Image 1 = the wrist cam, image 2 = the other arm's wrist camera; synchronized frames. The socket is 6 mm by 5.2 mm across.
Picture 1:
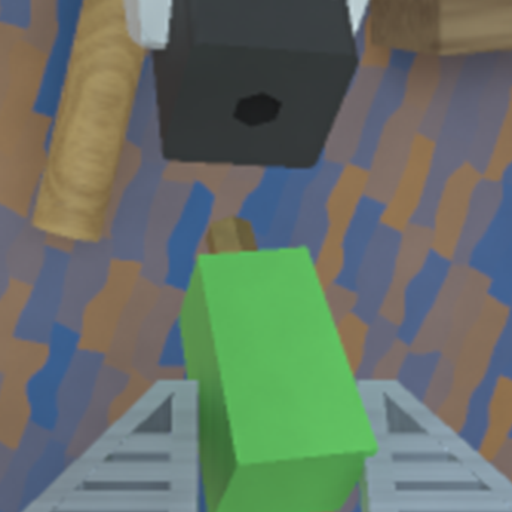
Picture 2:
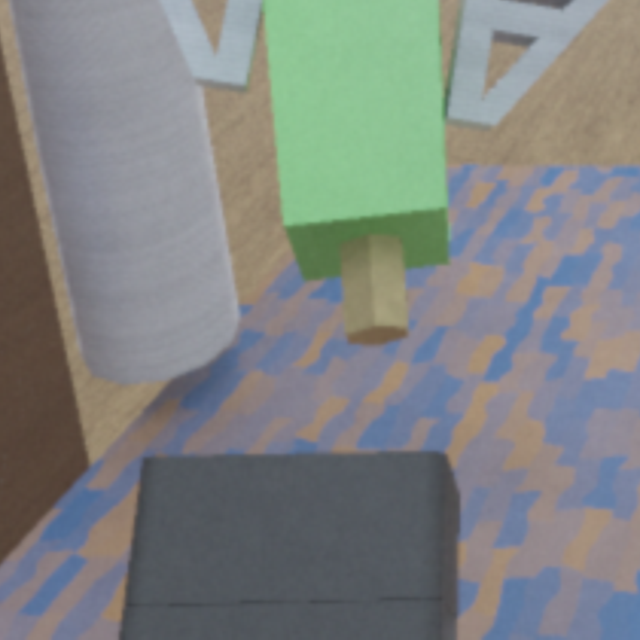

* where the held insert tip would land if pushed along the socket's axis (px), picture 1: [218, 150]
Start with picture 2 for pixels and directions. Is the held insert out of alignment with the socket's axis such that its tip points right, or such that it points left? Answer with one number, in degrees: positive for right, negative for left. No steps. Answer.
6
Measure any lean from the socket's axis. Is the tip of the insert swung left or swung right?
It's swung right.
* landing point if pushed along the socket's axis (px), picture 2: [369, 493]
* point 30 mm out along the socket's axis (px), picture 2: [342, 77]
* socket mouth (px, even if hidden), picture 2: [314, 478]
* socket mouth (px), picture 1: [257, 109]
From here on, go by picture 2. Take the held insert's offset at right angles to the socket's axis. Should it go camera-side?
Yes.
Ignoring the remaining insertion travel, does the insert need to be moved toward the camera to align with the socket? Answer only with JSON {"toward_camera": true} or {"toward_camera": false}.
{"toward_camera": true}
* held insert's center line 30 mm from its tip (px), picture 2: [356, 3]
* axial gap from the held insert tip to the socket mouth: 11.4 mm
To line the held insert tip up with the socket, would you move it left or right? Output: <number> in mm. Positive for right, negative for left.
-3.9
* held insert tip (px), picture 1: [227, 228]
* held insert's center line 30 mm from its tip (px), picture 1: [285, 464]
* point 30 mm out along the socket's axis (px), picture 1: [287, 331]
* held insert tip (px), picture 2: [377, 336]
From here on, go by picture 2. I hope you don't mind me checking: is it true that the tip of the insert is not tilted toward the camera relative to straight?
No
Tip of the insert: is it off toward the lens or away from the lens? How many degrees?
Toward the lens, 3°
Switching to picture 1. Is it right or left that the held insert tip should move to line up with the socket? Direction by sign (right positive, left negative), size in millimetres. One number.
5.1
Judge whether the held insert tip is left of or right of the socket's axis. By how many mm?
left, 5.1 mm
